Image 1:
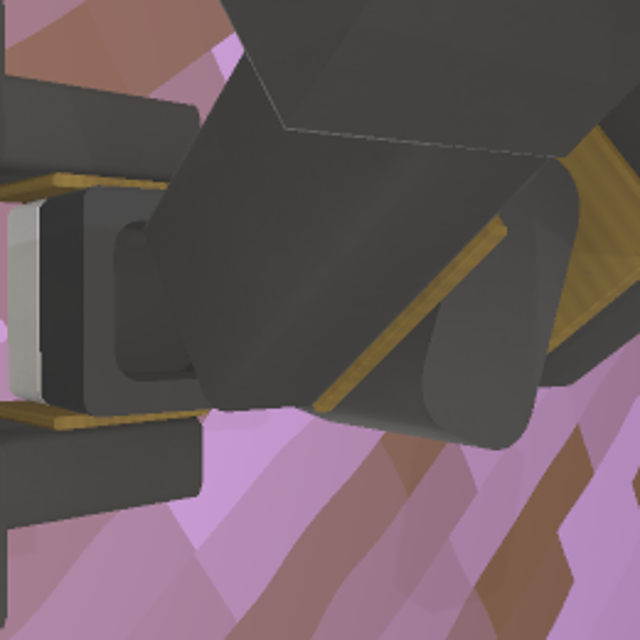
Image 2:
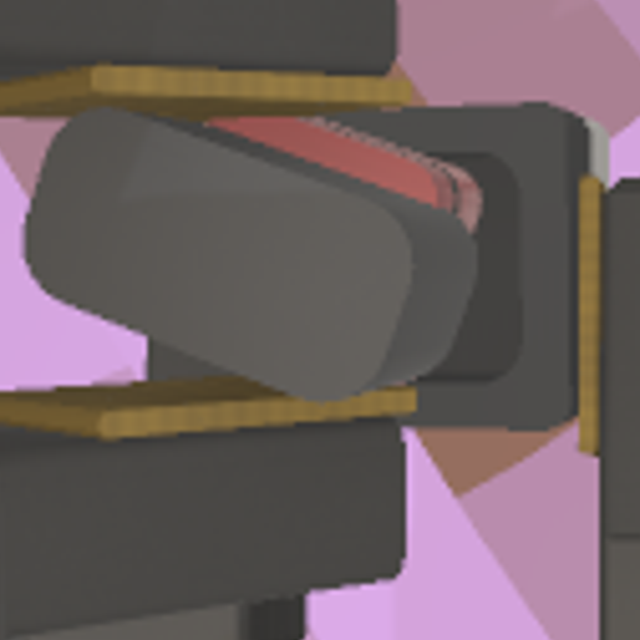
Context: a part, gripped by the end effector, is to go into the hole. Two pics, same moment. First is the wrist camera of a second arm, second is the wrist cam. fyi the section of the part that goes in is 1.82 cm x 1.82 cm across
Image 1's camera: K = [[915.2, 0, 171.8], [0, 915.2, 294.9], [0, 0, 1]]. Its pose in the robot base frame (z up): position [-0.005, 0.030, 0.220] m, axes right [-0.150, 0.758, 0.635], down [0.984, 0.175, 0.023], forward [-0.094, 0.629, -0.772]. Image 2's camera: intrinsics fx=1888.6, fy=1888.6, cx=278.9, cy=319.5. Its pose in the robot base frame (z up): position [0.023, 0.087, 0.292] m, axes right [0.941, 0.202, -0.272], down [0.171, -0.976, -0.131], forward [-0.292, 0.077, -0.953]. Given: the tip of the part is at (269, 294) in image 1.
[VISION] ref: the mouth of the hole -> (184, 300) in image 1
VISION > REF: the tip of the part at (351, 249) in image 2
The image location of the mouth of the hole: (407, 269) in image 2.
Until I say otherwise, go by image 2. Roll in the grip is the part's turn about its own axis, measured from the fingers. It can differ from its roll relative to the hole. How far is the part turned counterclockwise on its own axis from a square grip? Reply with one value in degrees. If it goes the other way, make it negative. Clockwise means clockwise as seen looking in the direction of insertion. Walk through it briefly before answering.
Across its tip, its midline runs from (316, 349) to (386, 148)
Square in the fingers, that would run from (353, 356) to (349, 142)
So it's rolled about 21° clockwise
Final answer: -21
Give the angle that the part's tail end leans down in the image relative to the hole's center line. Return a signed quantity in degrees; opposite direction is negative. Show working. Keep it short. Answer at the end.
Tip at (351, 249)
30 mm back along its center line: (229, 252)
If it were straight, that would be at (229, 252)
The difference has a component of 0.0 px up in the image
At about 15.2 px/mm, that's 0.0 / 15.2 = 0.0 mm
Its tail end leans asin(0.0 / 30) = 0° that way
Final answer: 0
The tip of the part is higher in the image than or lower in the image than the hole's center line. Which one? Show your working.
Tip at (351, 249), hole at (407, 269)
Gap along the axis ≈ 16.2 mm
Pushed straight in, it lands at (399, 248)
Its miss has a component of 20.8 px up in the image
Scale that way ≈ 11.23 px/mm
Offset = 20.8 / 11.23 = 1.9 mm
Final answer: Higher
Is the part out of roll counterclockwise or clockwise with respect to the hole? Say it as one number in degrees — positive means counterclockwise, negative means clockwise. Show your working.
Across its tip, its midline runs from (316, 349) to (386, 148)
Matched to the hole, that would run from (353, 356) to (349, 142)
So it's rolled about 21° clockwise
Final answer: -21
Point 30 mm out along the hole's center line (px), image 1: (334, 299)
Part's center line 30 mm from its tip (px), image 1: (472, 290)
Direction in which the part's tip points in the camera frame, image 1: [-0.49, 0.01, 0.87]
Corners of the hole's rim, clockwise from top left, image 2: (296, 158), (519, 150), (523, 383), (300, 383)
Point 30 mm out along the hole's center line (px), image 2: (310, 275)
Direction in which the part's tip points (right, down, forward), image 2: [0.30, -0.04, 0.95]
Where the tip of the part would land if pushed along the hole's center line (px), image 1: (197, 295)
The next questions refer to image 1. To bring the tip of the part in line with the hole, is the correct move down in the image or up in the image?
Down
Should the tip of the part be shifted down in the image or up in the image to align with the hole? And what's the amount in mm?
Down, 0.7 mm
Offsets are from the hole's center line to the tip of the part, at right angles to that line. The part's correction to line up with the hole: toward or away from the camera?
Toward
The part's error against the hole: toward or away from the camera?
Away
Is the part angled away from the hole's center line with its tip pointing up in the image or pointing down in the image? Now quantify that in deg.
0°
